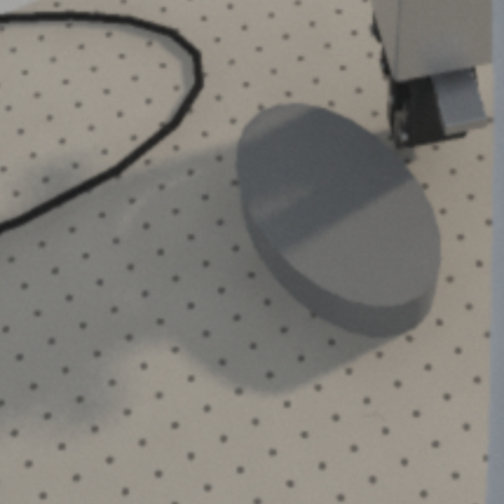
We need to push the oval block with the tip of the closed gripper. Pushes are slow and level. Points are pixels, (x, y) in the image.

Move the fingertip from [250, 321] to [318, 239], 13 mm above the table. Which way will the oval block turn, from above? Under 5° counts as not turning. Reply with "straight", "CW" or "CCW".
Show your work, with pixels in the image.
In the image, it goes mostly up.
The center of mass is at [336, 218].
The push's line passes through the center of mass.
Pushing up, through the center of mass, slides it with almost no turn.
Answer: straight
